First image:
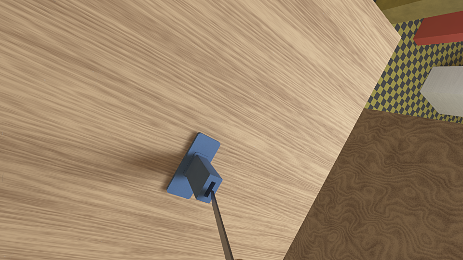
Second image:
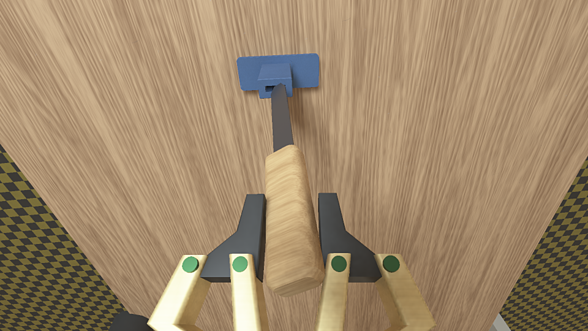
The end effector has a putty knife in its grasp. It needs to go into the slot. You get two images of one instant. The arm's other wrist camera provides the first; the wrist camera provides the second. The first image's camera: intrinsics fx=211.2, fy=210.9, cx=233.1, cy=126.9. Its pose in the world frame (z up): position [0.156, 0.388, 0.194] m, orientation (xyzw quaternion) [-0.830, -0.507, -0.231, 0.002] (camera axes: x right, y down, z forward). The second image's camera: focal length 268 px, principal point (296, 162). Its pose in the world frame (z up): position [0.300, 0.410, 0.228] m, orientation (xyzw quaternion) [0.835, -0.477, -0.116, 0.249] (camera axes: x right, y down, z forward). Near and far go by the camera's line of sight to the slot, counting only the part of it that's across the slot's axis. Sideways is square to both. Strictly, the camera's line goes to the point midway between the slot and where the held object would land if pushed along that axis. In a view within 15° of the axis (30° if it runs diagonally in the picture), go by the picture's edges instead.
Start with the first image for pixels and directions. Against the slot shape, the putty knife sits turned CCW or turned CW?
CCW

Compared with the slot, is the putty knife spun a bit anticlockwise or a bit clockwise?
anticlockwise

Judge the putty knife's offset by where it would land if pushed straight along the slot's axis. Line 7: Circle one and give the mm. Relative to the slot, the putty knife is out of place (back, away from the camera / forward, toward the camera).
Back, away from the camera, 2.9 mm

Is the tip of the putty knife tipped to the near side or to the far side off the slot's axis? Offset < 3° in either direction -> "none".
far side

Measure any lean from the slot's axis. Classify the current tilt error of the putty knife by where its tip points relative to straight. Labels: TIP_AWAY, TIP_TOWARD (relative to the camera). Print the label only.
TIP_AWAY

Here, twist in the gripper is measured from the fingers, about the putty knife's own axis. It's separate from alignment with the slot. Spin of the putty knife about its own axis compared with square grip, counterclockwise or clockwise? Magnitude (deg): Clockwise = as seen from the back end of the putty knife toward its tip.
counterclockwise, 28°

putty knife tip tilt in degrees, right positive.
7
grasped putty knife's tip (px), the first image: (211, 192)
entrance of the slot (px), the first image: (209, 189)
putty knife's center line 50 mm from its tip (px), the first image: (223, 236)
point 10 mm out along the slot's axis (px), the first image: (213, 196)
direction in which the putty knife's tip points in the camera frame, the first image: [-0.23, -0.20, 0.95]
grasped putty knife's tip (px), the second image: (277, 85)
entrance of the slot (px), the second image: (275, 88)
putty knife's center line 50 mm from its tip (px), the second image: (281, 127)
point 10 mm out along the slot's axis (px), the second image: (275, 93)
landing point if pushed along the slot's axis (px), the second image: (277, 84)
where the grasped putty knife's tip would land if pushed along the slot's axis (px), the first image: (211, 192)

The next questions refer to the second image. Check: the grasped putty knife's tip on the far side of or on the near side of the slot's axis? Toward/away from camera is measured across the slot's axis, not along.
near side

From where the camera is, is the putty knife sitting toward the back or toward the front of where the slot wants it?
front
